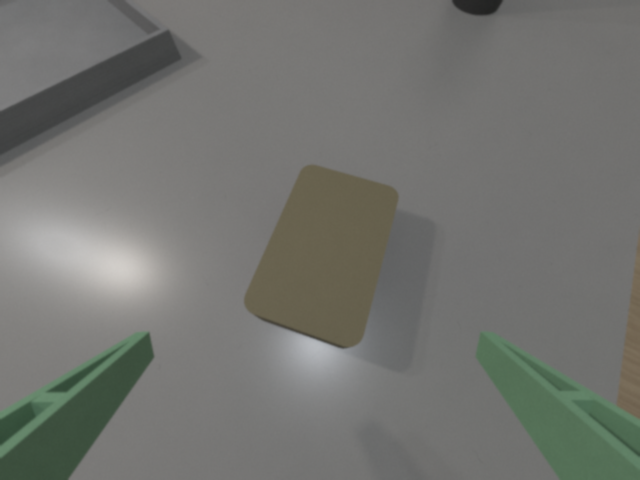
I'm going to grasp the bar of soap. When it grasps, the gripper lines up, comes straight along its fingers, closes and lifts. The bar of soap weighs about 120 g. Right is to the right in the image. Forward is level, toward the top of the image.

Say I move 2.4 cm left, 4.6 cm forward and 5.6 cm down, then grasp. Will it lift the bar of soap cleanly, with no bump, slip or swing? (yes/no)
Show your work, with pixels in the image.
Open fingertips: [184, 260] and [361, 260]
Their height above the table: 1.7 cm
Way in: a finger hits the bar of soap at [366, 280].
Answer: no

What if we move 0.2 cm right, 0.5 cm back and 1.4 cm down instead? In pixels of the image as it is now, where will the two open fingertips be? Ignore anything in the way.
[176, 361] and [464, 361]

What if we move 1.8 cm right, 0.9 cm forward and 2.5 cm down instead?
[239, 323] and [483, 323]

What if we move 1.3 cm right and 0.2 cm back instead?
[195, 352] and [523, 352]

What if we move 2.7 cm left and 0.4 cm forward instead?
[64, 330] and [386, 330]
